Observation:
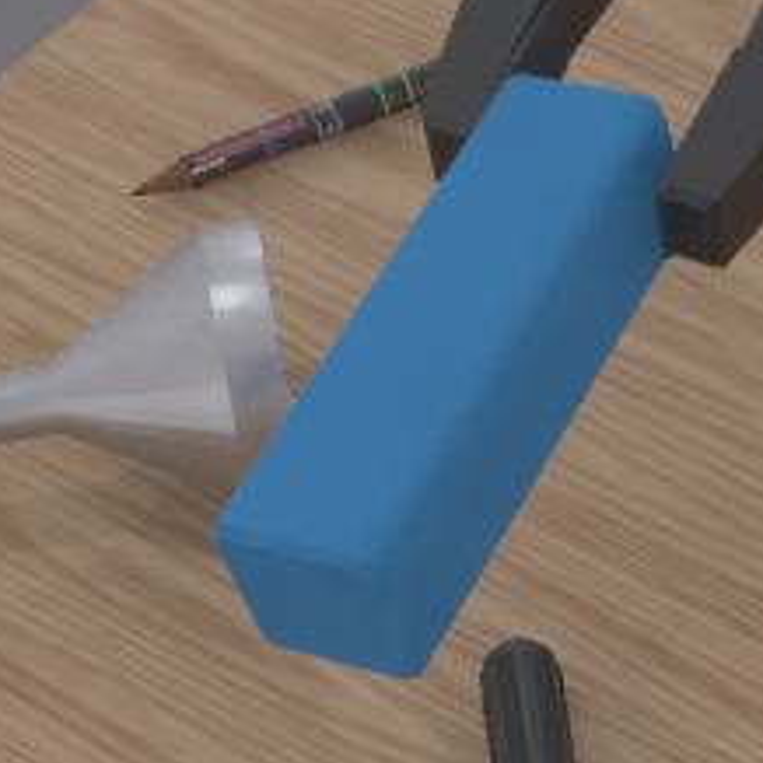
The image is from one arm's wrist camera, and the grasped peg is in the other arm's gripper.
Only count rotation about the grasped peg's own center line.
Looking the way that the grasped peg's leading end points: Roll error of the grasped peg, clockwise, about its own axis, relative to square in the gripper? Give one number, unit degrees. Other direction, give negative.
9
